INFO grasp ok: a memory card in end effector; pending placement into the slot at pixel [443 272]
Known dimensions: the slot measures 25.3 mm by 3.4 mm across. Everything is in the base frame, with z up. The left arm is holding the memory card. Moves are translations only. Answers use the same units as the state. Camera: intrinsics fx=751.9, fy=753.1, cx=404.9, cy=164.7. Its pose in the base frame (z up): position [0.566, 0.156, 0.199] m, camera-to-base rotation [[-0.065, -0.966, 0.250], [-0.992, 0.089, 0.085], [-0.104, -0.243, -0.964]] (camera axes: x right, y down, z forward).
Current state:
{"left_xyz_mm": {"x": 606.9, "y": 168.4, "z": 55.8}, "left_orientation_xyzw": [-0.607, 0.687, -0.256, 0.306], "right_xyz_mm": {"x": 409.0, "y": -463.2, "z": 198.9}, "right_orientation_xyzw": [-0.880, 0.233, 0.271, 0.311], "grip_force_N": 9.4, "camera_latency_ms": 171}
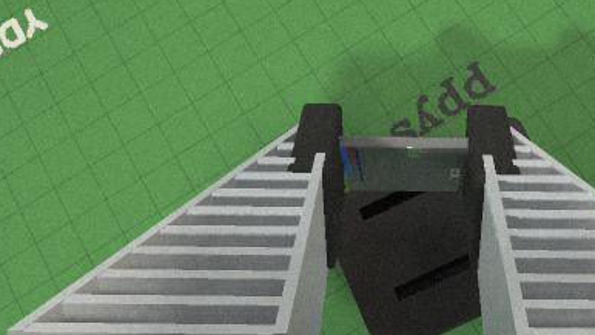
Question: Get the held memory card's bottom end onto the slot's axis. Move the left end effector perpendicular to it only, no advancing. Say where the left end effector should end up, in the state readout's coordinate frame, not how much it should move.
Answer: {"x": 589.0, "y": 161.9, "z": 55.8}
